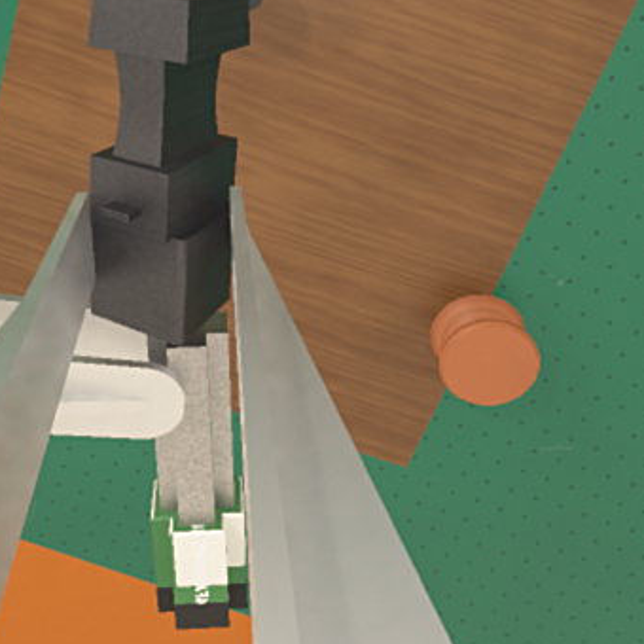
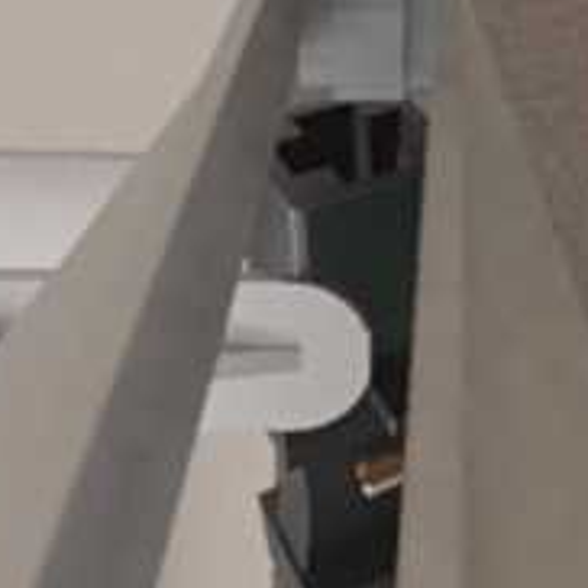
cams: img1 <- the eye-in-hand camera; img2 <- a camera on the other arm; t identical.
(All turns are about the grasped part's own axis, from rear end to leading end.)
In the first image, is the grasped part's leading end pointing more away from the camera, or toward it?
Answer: Away
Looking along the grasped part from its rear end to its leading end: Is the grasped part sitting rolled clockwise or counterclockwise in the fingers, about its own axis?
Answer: Clockwise
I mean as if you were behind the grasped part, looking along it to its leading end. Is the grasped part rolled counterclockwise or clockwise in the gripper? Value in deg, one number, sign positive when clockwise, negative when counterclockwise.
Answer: +29
